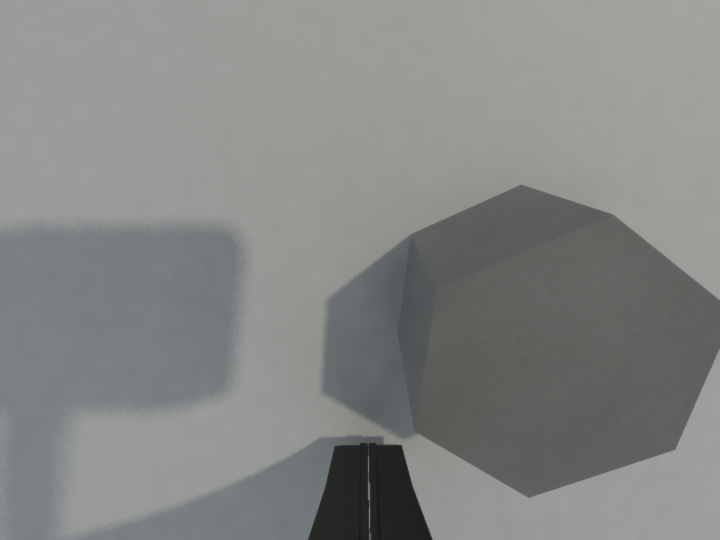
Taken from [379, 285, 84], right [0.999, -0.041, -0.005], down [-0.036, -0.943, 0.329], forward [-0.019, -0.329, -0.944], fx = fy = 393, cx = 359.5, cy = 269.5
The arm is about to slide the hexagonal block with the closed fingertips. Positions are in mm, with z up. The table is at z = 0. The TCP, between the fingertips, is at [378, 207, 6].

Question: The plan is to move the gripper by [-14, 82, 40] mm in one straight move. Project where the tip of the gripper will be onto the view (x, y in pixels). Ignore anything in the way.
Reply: [185, 88]

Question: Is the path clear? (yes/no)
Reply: yes
